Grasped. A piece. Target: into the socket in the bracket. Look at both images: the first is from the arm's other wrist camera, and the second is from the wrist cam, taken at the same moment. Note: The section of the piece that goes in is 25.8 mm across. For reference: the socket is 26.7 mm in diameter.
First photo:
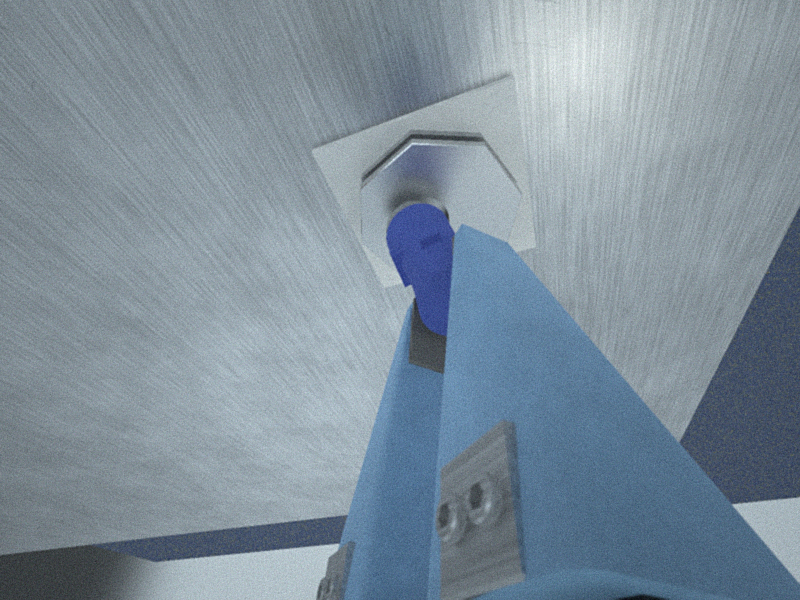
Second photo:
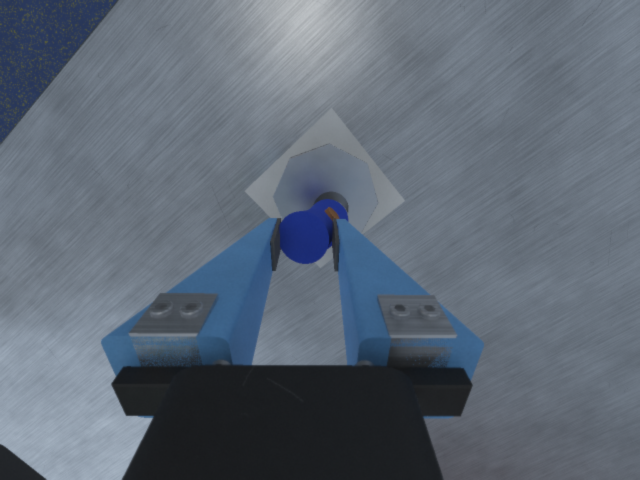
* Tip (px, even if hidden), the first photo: (413, 227)
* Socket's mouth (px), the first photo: (420, 222)
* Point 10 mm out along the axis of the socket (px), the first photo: (422, 234)
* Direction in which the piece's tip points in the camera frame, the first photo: [-0.22, -0.53, 0.82]
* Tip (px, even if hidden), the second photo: (331, 217)
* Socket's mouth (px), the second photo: (330, 209)
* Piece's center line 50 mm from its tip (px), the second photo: (310, 232)
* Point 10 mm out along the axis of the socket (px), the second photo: (331, 213)
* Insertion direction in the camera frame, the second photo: [-0.01, -0.36, 0.93]
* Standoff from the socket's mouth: 6.4 mm
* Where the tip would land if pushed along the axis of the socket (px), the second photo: (330, 214)
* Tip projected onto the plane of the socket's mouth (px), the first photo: (412, 219)

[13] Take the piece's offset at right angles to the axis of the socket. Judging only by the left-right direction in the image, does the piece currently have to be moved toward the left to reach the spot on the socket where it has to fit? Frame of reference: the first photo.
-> No

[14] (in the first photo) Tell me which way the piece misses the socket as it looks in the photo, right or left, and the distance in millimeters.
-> Left, 3.8 millimeters

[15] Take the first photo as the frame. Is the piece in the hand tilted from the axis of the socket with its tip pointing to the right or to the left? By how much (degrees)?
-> Left, 13.0 degrees

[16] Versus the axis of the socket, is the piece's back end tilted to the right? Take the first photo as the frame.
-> Yes

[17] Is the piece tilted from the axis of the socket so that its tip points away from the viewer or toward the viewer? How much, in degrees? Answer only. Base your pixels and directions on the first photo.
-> Away, 12.0 degrees

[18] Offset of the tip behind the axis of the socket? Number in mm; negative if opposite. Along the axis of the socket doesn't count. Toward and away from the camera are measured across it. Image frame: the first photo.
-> -1.9

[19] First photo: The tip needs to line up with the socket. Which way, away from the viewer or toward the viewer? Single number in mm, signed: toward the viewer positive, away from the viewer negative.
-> -1.9

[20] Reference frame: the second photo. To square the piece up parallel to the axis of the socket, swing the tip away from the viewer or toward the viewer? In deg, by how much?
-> Toward, 9.0 degrees

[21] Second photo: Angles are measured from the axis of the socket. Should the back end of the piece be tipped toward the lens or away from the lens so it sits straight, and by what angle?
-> Away from the lens, 9.0°
